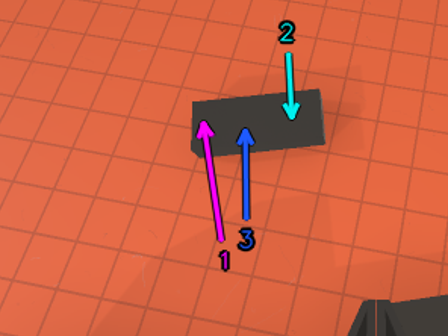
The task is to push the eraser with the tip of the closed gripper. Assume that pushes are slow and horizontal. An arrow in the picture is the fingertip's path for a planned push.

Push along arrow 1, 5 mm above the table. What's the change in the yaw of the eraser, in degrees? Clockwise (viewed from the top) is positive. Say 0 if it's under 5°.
29

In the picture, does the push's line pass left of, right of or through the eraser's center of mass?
Left of it

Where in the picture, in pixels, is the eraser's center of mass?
(259, 123)

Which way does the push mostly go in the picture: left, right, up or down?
up
